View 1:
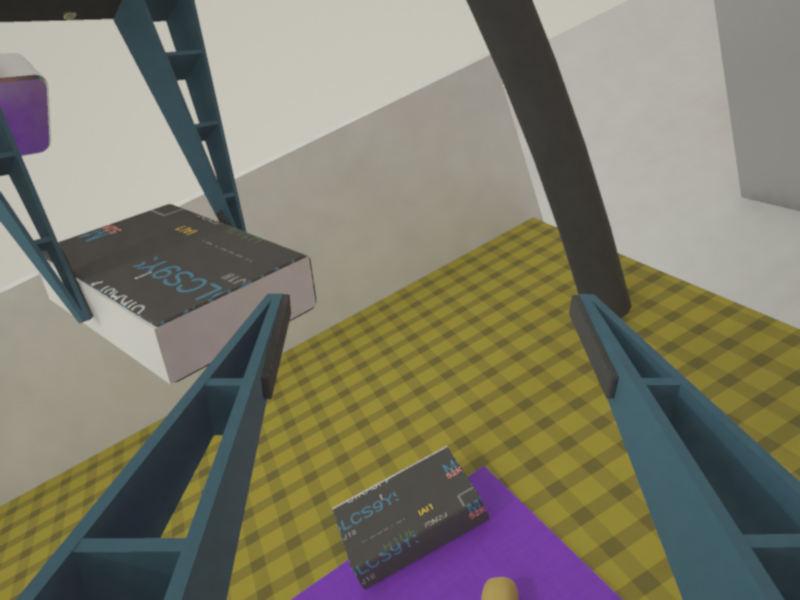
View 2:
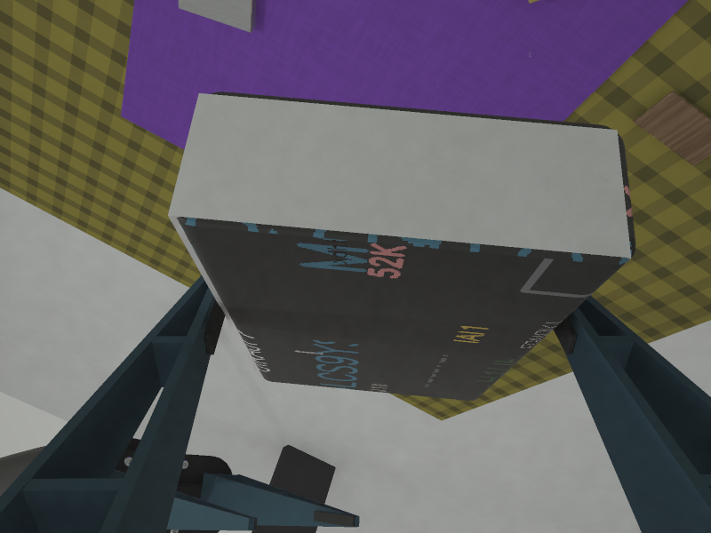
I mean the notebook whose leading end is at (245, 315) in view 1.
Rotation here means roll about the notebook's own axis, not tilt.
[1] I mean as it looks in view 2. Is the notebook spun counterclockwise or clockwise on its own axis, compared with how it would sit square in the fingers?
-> clockwise
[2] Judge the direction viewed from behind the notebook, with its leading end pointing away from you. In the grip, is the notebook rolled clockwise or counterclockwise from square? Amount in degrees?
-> clockwise, 6 degrees
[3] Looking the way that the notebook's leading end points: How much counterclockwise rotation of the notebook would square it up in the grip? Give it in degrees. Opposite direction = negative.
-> +6
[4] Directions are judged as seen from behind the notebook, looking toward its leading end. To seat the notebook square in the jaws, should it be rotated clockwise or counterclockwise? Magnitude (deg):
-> counterclockwise, 6 degrees
